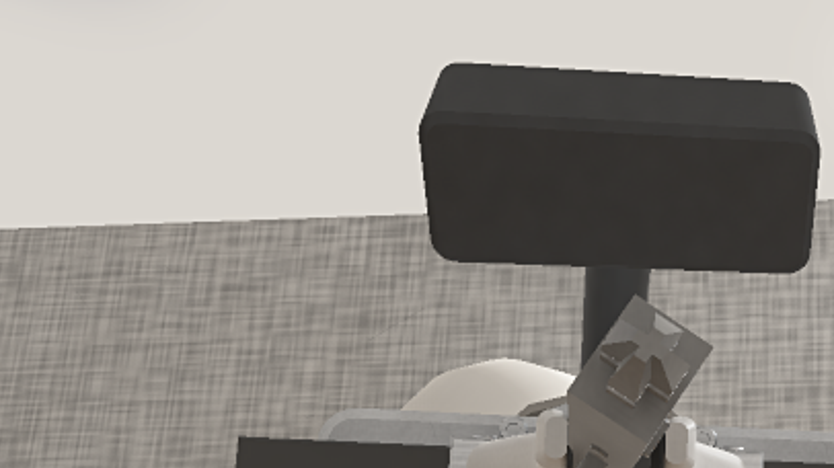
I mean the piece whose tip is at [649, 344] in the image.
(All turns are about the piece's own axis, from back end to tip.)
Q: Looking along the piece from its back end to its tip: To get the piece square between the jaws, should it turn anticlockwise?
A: No
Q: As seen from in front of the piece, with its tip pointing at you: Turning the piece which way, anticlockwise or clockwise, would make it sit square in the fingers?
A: Anticlockwise
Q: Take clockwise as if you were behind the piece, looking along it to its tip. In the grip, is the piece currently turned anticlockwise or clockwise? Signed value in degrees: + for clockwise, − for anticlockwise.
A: -31
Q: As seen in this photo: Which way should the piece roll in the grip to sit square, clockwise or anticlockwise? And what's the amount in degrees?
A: 31° anticlockwise
